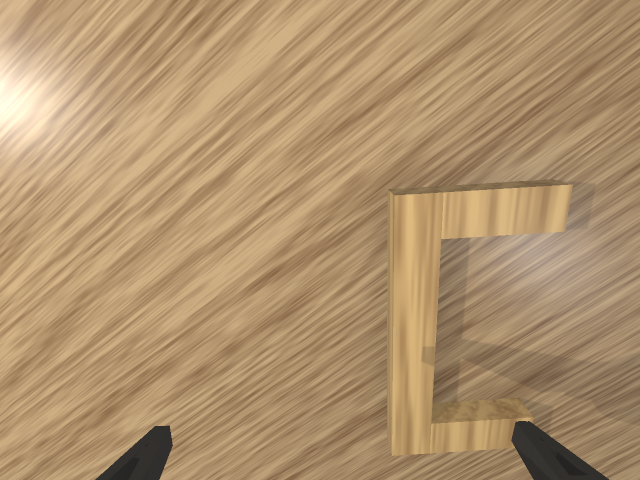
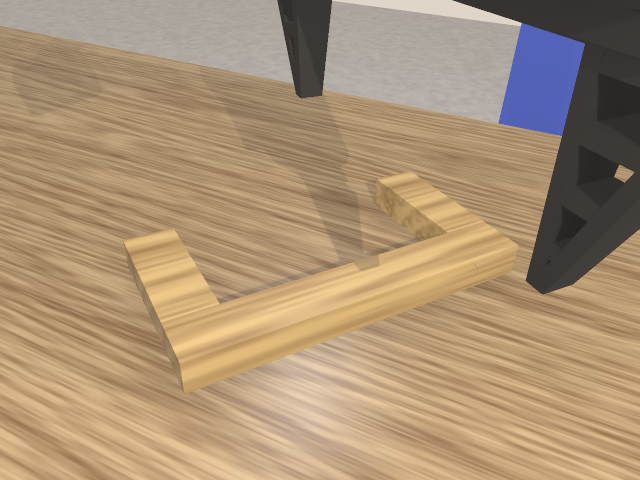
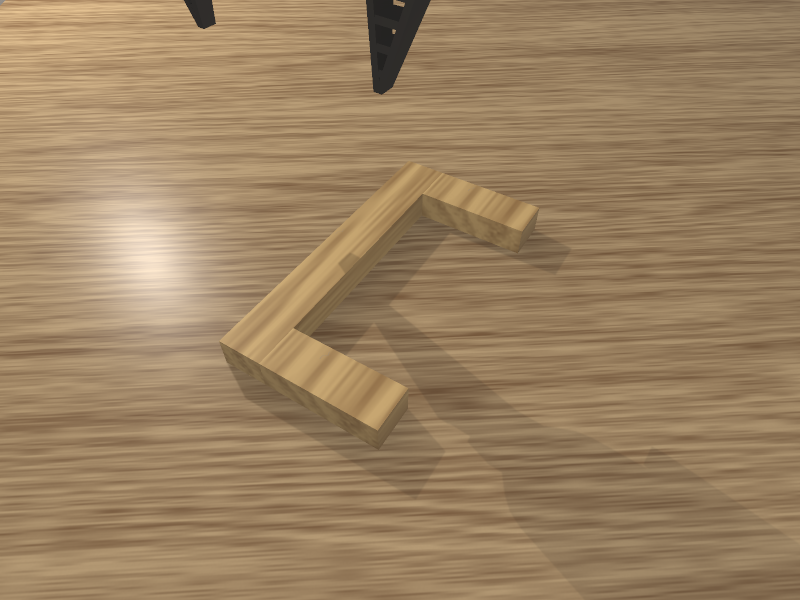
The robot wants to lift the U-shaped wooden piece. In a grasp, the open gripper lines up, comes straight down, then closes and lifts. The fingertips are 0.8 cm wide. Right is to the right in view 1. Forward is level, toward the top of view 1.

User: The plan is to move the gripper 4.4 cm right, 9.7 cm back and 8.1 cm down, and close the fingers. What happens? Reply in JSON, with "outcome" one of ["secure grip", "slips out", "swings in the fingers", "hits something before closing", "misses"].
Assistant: {"outcome": "hits something before closing"}

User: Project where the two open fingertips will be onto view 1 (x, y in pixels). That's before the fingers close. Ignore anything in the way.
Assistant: (317, 447) and (486, 444)

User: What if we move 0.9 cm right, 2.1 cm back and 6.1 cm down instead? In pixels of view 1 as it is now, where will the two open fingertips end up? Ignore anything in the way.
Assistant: (243, 362) and (456, 360)

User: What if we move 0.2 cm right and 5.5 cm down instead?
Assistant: (221, 331) and (450, 329)

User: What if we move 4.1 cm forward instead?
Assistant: (150, 314) and (539, 313)

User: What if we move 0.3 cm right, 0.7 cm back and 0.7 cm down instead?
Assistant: (191, 433) and (505, 429)
